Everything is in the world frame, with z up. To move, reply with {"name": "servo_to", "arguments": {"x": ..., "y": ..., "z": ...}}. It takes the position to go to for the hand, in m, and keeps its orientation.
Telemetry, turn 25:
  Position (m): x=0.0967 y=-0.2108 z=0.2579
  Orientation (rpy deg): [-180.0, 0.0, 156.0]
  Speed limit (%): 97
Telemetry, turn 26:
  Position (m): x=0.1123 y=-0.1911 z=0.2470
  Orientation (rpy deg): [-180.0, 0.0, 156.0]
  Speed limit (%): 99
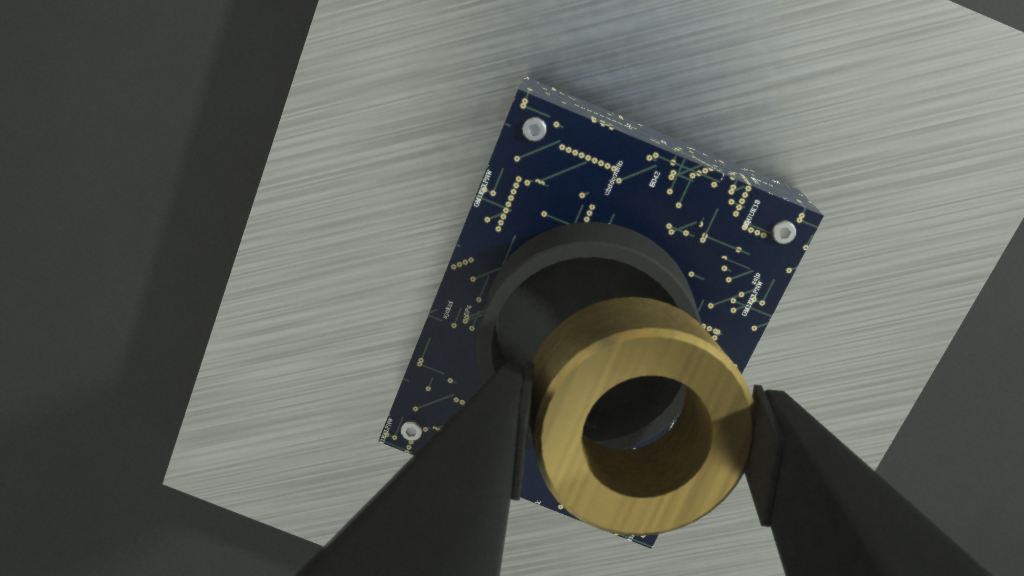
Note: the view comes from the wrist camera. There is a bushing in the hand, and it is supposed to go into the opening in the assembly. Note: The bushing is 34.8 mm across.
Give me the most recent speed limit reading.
99%
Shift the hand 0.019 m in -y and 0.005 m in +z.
{"name": "servo_to", "arguments": {"x": 0.1123, "y": -0.2101, "z": 0.2520}}
